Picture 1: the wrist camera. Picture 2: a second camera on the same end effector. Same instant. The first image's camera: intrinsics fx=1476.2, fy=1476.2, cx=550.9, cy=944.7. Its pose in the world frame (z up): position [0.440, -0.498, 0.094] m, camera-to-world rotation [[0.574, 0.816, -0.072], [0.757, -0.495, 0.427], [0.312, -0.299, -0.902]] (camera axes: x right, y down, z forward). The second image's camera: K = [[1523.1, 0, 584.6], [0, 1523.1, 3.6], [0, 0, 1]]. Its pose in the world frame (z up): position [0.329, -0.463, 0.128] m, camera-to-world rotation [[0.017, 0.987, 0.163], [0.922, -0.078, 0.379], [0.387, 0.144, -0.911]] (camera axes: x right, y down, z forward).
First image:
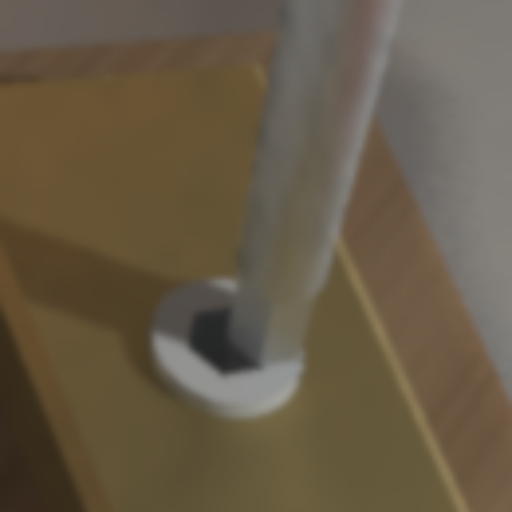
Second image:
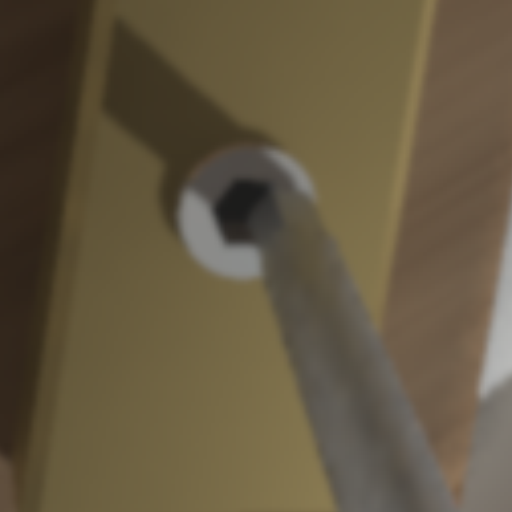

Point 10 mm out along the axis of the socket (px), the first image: (242, 258)

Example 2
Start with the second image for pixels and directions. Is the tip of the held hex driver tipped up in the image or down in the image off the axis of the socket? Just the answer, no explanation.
Up

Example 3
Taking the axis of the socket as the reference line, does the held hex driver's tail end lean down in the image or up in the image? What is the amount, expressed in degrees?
5° down
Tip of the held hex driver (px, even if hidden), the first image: (265, 333)
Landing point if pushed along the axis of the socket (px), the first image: (264, 337)
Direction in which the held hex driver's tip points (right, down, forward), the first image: [-0.31, 0.19, 0.93]
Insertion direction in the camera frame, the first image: [-0.31, 0.30, 0.90]
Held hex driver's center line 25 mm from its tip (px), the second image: (327, 332)

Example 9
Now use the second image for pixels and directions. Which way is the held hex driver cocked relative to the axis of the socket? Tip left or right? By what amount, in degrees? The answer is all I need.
4° right

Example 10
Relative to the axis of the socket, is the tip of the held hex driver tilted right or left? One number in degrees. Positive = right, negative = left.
+4
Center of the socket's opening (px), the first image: (228, 341)
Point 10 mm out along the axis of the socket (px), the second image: (270, 243)

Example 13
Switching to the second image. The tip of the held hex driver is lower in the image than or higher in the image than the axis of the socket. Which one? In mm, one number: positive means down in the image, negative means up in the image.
+1

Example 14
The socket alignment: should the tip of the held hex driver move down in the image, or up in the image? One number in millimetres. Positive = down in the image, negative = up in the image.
-1
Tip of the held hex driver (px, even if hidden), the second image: (283, 219)
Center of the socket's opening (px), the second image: (249, 213)
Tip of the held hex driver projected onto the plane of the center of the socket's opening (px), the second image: (282, 218)
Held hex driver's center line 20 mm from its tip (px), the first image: (300, 179)
